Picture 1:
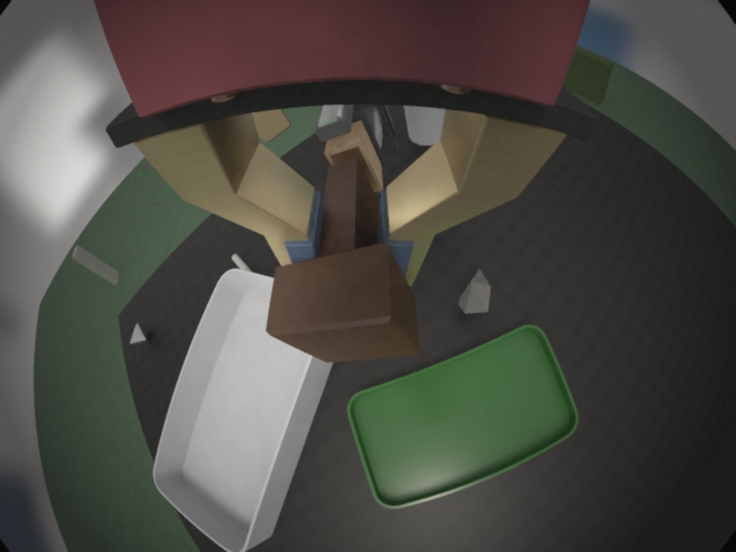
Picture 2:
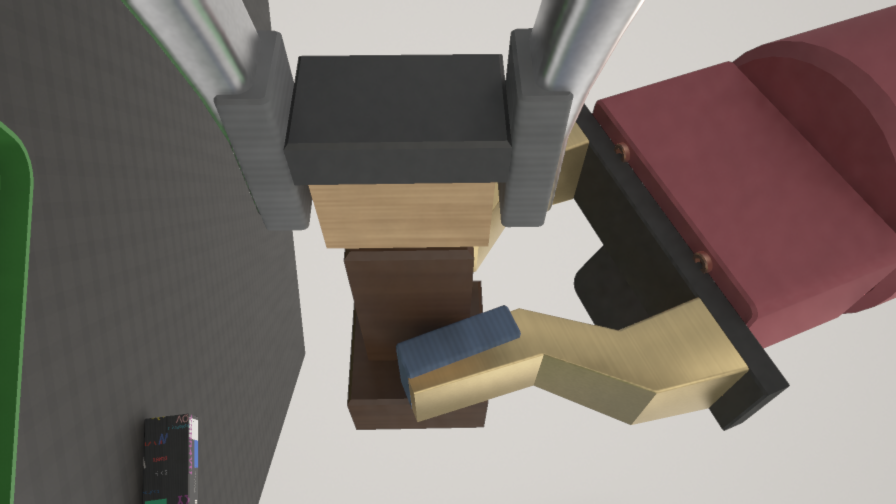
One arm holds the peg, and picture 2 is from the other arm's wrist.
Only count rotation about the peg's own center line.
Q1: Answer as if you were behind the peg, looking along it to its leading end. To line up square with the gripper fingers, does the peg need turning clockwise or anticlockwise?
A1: Clockwise
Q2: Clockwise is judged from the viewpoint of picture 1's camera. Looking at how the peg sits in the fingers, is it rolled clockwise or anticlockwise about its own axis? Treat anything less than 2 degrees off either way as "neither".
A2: Anticlockwise
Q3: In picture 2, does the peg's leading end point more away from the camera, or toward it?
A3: Toward
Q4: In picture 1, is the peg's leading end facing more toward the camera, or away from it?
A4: Away
